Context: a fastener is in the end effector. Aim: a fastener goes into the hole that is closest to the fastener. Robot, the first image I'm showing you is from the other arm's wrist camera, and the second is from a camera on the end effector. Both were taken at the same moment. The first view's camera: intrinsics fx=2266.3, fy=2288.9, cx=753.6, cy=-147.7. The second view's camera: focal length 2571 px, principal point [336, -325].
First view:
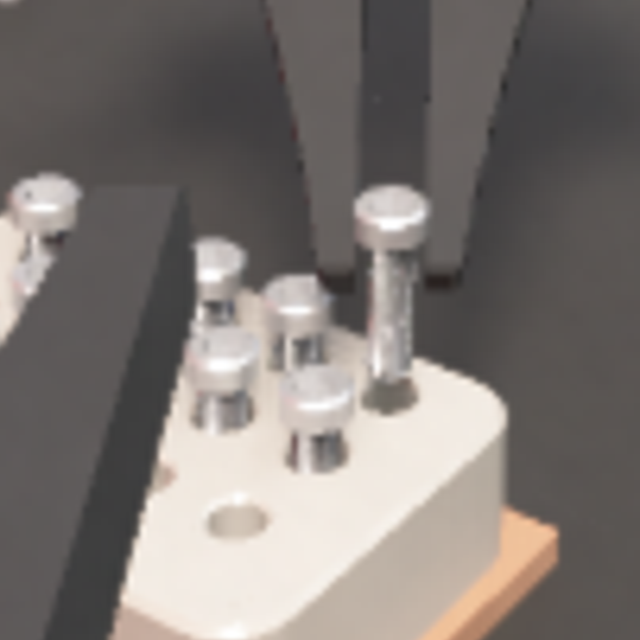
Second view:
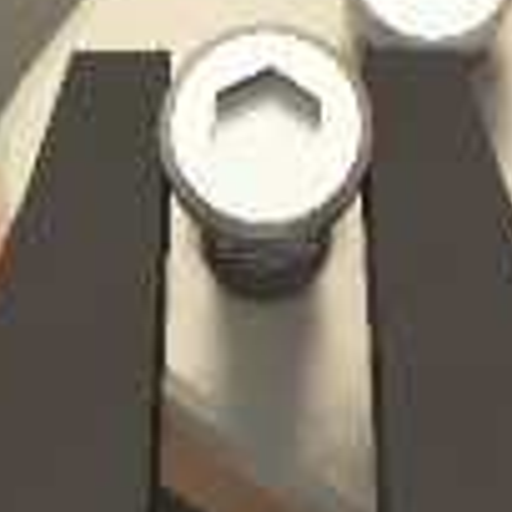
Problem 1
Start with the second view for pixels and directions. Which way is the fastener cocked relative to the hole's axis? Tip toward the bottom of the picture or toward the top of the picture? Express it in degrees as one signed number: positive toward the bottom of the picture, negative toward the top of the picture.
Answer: 0
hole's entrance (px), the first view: [389, 394]
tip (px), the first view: [388, 368]
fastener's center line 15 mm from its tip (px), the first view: [390, 266]
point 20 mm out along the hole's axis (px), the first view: [390, 260]
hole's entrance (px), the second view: [265, 231]
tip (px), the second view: [267, 217]
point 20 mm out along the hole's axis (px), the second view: [265, 163]
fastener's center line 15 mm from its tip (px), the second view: [266, 165]
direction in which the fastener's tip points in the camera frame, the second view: [-0.02, 0.36, 0.93]
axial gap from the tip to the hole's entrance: 4.1 mm
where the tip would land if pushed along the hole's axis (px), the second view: [267, 230]
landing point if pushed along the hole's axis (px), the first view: [388, 395]
